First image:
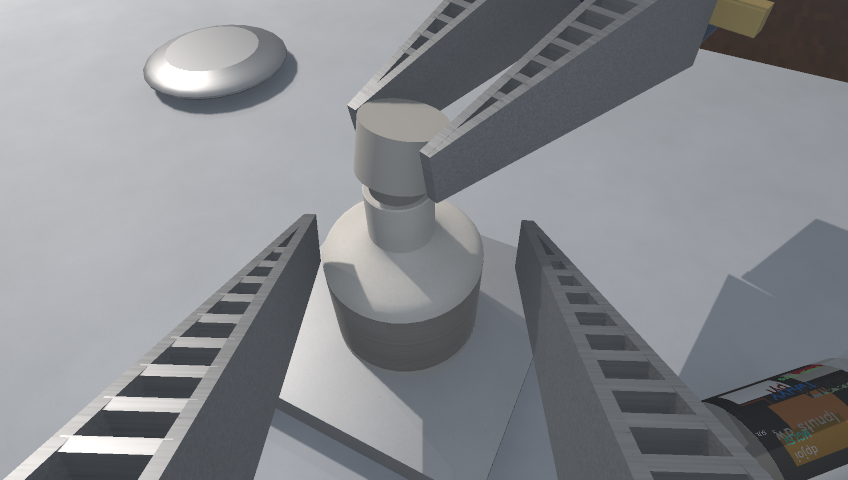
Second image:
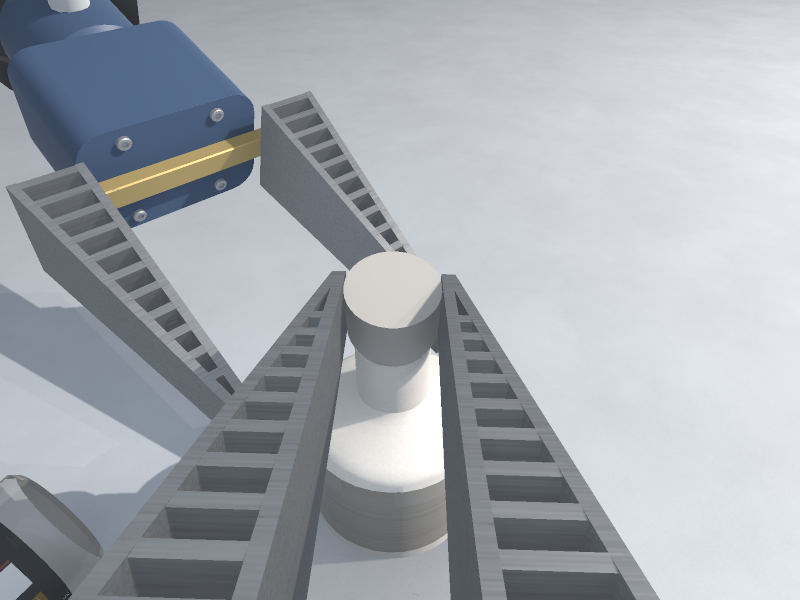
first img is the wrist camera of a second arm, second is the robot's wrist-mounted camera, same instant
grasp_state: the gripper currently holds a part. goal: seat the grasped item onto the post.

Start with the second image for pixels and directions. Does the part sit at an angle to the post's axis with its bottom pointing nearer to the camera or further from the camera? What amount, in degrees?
13.2° further
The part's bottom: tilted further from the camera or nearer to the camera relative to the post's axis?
Further
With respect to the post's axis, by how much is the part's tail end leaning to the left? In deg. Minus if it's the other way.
-0.2
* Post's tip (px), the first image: [398, 184]
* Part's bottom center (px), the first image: [397, 172]
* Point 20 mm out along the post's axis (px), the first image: [394, 128]
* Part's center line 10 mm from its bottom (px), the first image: [401, 140]
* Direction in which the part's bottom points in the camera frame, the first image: [-0.14, 0.76, 0.63]
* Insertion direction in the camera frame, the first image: [0.01, 0.65, 0.76]
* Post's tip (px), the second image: [392, 339]
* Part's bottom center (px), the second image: [392, 325]
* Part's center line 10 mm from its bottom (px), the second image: [392, 303]
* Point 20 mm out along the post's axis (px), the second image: [392, 283]
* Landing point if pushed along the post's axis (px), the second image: [392, 339]
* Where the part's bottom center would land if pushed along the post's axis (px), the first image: [398, 185]
